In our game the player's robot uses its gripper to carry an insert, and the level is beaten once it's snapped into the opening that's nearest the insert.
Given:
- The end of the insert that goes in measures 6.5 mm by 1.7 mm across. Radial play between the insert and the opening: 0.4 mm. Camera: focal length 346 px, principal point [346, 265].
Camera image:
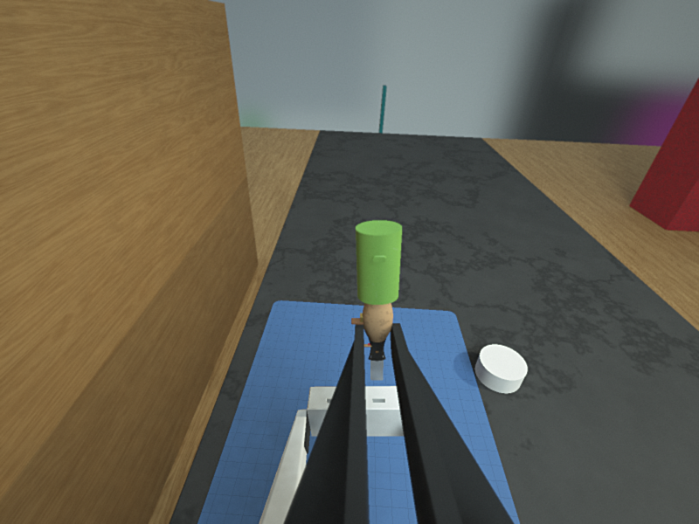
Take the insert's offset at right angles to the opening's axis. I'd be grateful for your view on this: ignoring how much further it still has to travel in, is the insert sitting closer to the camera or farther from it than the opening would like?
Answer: closer

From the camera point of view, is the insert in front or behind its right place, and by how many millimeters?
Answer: In front, 3.2 mm

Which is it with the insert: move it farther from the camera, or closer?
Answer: Move it farther from the camera, 3.2 mm.

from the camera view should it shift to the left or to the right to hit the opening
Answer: to the right

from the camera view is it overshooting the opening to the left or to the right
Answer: to the left
